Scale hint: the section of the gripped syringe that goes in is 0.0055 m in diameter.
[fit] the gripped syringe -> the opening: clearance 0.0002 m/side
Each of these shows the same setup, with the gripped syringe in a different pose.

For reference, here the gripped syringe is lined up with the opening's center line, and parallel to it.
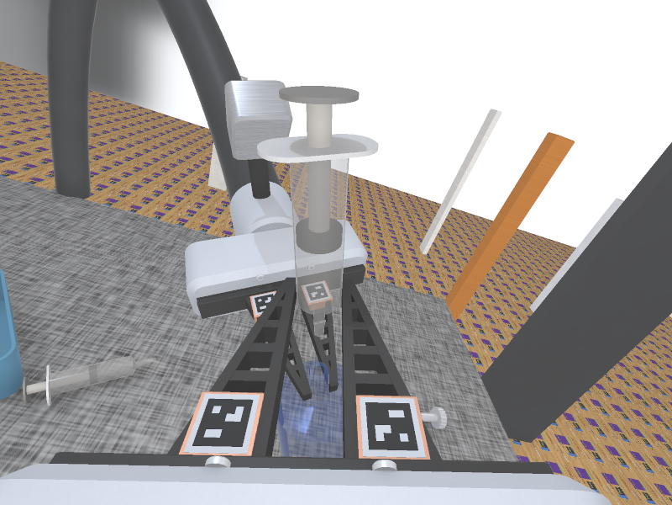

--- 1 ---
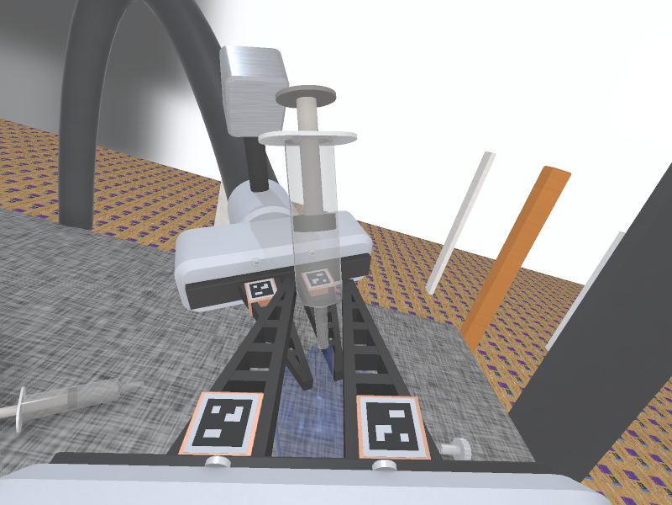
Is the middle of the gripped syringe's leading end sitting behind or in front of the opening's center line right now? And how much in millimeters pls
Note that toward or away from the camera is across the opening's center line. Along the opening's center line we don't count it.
in front, 1 mm
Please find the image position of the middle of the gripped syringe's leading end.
[323, 346]
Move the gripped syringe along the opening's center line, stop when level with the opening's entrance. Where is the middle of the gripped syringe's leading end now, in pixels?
[323, 352]
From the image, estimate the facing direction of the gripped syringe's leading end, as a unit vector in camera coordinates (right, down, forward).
[0.06, 0.99, 0.16]

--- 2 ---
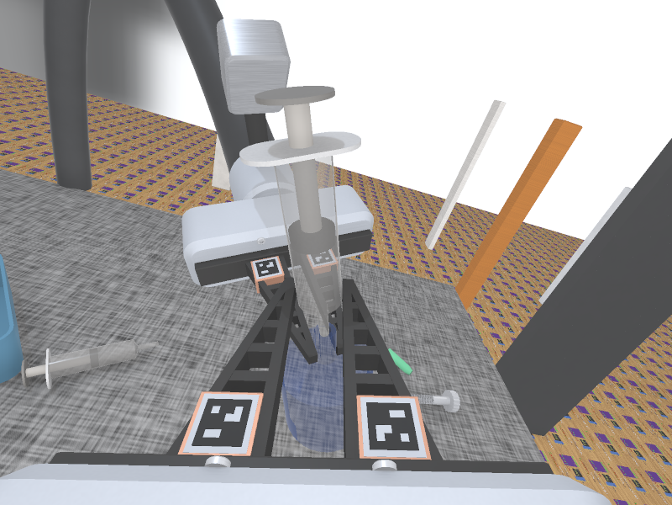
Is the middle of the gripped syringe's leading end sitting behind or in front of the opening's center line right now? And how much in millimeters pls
in front, 3 mm
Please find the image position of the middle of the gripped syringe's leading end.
[324, 332]
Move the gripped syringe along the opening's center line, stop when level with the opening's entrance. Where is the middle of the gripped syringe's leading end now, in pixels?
[324, 335]
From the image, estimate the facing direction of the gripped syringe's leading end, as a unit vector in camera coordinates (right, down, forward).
[0.06, 0.82, 0.57]

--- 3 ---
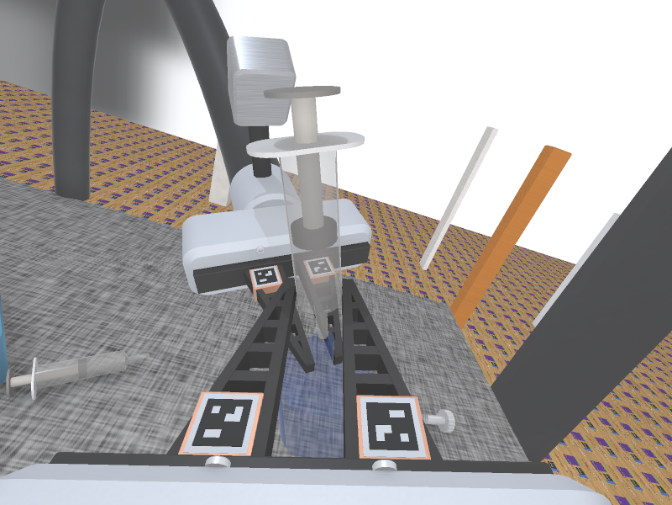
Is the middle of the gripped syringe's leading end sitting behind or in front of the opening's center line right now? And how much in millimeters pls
in front, 3 mm
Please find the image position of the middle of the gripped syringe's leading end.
[323, 335]
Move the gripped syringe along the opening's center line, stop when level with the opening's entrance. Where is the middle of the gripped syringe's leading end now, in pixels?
[323, 343]
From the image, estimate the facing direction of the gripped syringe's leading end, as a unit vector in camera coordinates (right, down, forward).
[0.04, 0.86, 0.51]

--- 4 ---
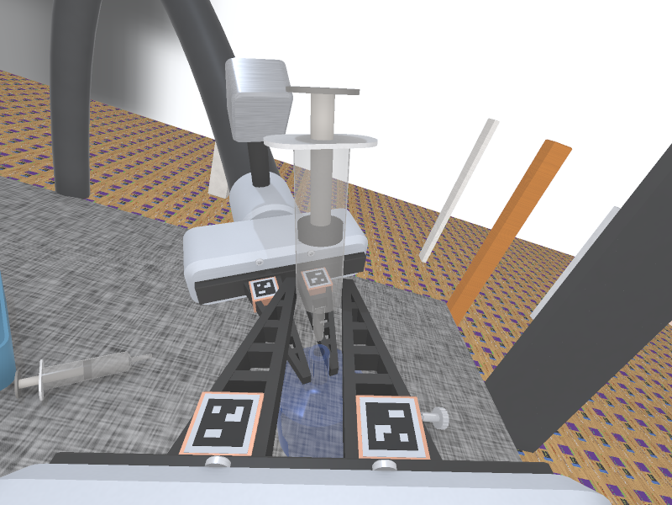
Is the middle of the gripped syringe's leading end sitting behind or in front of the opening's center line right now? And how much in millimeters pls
in front, 6 mm
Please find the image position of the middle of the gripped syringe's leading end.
[318, 337]
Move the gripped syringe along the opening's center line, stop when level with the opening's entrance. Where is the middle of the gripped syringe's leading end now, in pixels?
[318, 361]
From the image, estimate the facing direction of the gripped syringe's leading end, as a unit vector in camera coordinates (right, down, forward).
[-0.04, 0.89, 0.46]

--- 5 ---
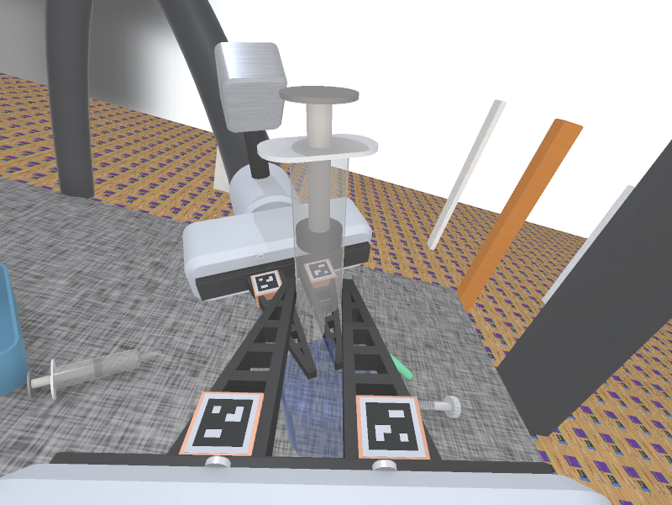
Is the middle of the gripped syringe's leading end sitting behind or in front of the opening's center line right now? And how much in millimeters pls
in front, 1 mm
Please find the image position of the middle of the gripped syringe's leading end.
[319, 333]
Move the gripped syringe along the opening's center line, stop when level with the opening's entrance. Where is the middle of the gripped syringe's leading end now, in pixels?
[320, 347]
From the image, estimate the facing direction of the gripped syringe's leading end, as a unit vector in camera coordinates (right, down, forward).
[-0.03, 0.83, 0.56]

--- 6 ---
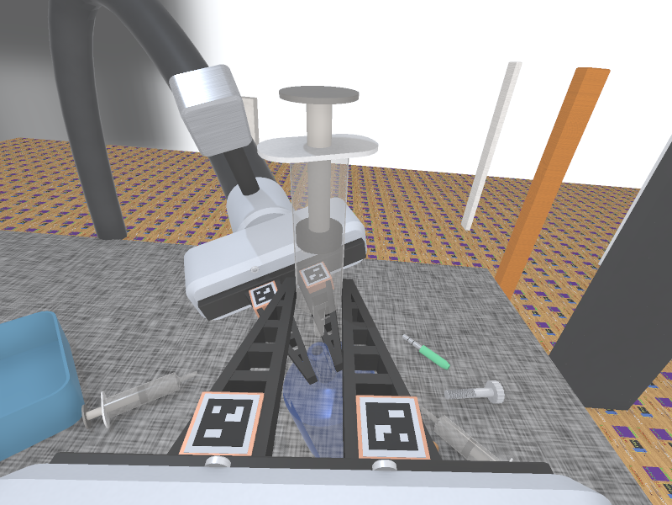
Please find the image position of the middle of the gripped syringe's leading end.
[319, 333]
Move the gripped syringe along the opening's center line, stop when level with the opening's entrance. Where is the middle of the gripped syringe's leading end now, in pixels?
[324, 349]
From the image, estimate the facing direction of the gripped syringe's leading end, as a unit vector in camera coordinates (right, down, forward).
[-0.03, 0.83, 0.56]

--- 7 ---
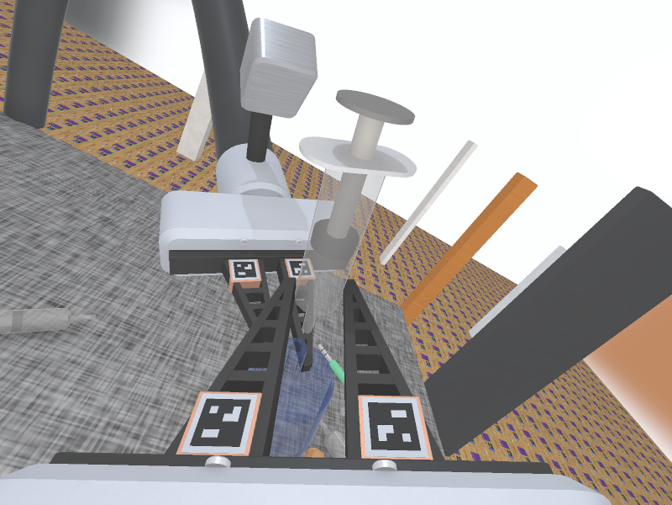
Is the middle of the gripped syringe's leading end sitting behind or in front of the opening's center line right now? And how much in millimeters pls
behind, 2 mm
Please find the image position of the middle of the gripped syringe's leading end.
[306, 329]
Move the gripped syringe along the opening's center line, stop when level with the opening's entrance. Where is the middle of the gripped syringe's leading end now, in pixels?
[302, 344]
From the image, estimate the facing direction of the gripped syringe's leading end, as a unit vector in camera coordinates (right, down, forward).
[-0.25, 0.77, 0.59]
